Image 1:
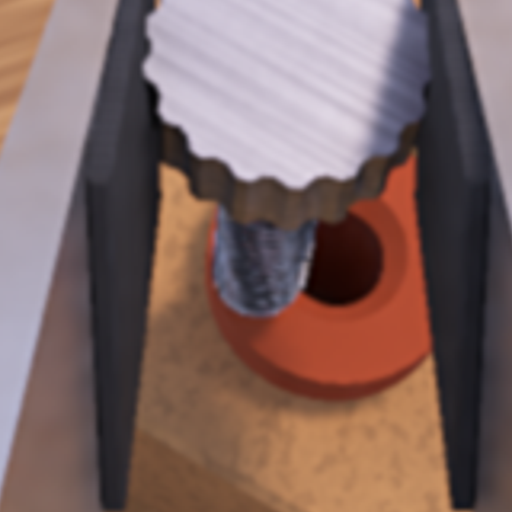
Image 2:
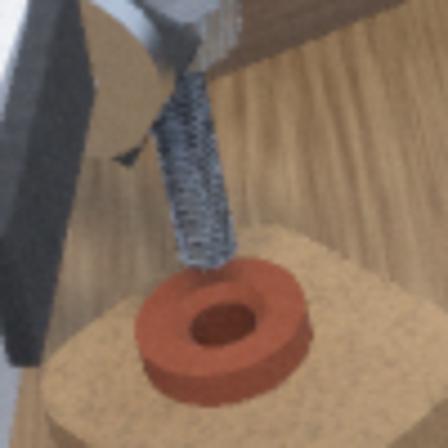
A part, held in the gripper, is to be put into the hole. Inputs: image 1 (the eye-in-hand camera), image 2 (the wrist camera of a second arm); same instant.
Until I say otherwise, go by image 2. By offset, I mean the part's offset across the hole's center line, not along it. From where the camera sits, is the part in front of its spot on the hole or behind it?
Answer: behind
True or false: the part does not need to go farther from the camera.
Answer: True
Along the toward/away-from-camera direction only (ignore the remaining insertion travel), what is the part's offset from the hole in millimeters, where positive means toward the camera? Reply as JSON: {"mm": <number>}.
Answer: {"mm": -8.1}
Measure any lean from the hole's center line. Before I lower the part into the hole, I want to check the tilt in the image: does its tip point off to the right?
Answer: No
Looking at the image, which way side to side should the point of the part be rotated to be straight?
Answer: Right
